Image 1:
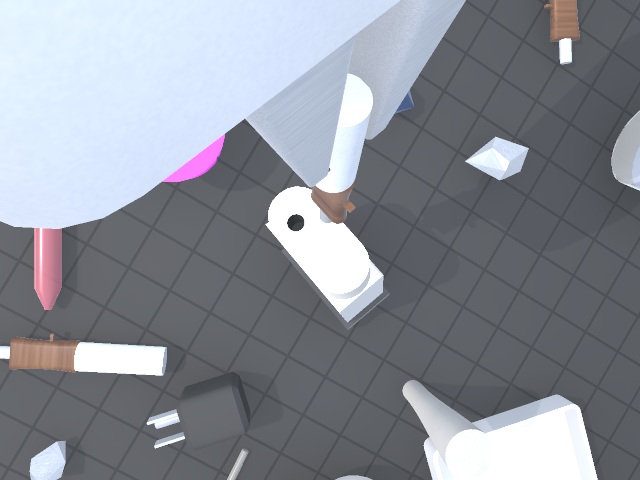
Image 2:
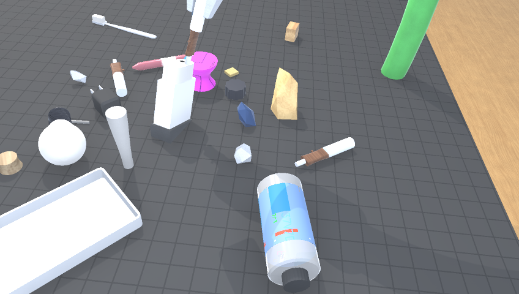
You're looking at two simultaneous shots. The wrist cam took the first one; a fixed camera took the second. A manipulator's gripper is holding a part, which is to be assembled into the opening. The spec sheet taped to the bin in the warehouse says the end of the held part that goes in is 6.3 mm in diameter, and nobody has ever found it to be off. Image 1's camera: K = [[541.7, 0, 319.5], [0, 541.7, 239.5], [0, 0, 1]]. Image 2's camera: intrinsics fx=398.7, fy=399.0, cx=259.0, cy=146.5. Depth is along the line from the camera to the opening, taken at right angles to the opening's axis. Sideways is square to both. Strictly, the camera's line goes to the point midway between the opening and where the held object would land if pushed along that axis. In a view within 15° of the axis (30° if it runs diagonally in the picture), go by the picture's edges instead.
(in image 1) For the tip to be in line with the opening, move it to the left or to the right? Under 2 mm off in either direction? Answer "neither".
Left
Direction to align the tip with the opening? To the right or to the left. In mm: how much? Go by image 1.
Left, 12.6 mm
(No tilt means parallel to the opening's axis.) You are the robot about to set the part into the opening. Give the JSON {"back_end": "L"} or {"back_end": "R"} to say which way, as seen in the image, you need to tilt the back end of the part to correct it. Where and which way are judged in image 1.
{"back_end": "L"}
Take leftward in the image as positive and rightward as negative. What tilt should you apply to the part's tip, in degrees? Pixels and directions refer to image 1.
-8°
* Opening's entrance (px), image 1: [295, 222]
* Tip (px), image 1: [327, 216]
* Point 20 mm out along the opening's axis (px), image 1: [287, 209]
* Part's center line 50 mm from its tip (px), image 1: [333, 165]
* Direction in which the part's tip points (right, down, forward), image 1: [-0.03, 0.28, 0.96]
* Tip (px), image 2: [187, 63]
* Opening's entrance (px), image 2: [182, 61]
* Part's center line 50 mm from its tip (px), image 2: [196, 25]
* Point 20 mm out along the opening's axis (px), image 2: [184, 46]
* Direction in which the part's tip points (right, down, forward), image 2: [-0.31, 0.82, 0.49]
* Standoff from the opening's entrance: 0.8 mm
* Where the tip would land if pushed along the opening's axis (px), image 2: [187, 64]
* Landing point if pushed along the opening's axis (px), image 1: [327, 216]
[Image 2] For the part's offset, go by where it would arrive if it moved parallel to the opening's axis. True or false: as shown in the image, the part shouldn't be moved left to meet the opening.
False
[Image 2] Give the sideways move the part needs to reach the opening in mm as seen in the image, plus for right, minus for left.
-6.6 mm
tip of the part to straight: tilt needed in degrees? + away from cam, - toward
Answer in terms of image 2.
-6°
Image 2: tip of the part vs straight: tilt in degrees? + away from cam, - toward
+6°
